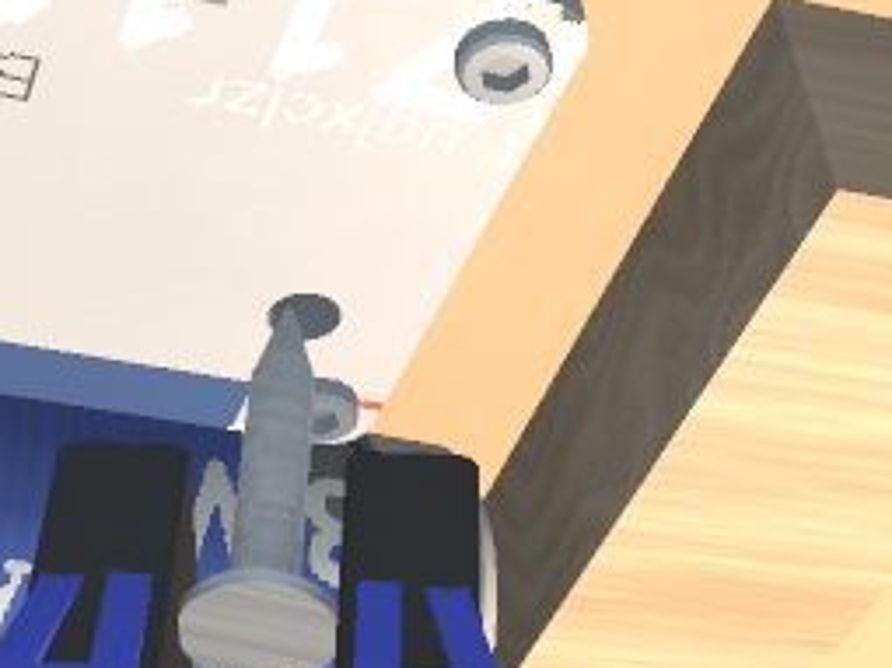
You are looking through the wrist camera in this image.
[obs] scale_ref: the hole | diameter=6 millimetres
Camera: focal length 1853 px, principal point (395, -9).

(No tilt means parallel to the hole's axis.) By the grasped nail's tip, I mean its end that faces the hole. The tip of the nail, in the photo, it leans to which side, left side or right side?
right
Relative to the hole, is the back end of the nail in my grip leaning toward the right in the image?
No
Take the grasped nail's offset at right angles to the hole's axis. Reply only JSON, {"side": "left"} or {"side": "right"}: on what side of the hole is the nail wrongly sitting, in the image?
{"side": "left"}
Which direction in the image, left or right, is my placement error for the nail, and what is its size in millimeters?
Left, 1 mm
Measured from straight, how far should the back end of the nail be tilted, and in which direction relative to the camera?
6°, away from the camera
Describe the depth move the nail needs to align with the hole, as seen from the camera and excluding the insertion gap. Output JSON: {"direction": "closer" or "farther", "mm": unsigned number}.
{"direction": "farther", "mm": 9}
